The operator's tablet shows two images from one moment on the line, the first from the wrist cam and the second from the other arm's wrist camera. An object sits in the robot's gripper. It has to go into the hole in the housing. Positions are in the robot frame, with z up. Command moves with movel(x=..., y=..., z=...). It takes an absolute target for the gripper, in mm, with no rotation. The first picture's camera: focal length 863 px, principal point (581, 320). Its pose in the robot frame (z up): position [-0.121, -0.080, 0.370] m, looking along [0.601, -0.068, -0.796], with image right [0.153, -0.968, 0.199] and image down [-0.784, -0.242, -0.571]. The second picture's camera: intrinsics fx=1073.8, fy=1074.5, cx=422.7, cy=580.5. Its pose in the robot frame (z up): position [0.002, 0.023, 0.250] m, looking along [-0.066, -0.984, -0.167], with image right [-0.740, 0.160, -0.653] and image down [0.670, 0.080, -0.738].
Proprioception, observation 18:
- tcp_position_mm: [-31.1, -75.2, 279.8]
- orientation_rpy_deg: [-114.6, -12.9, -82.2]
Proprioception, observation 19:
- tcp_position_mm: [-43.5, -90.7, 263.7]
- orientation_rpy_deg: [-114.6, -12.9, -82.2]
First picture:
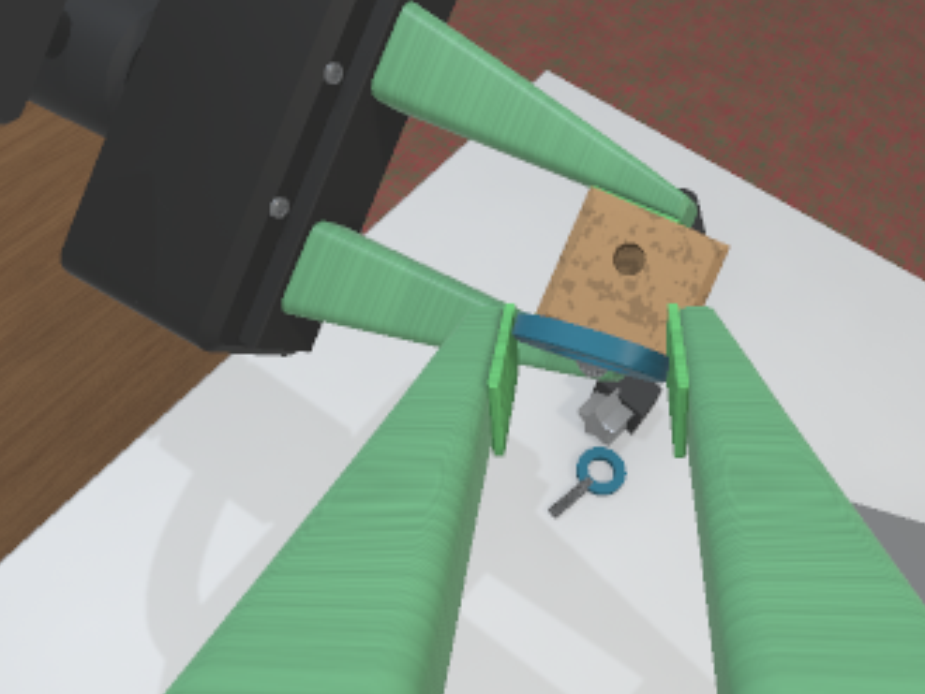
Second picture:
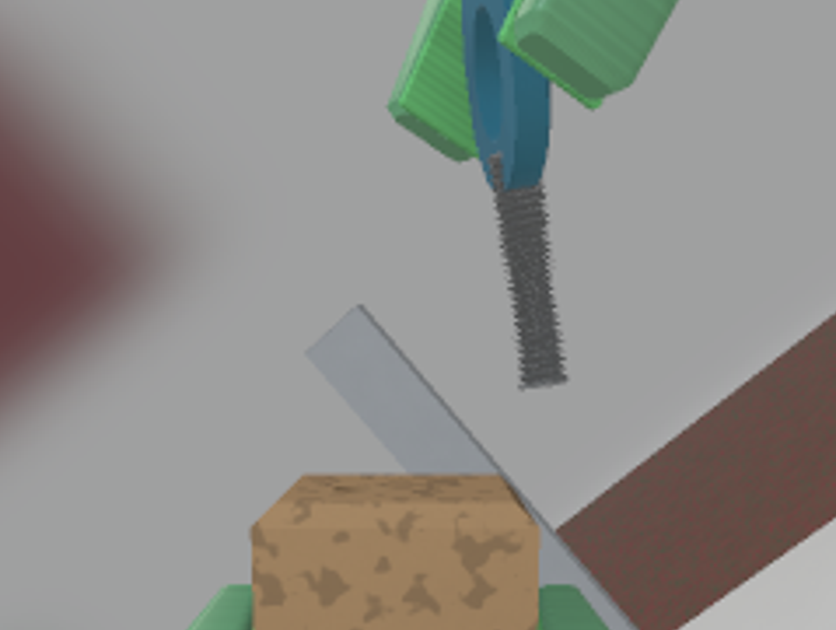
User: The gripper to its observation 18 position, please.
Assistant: movel(x=-31.1, y=-75.2, z=279.8)
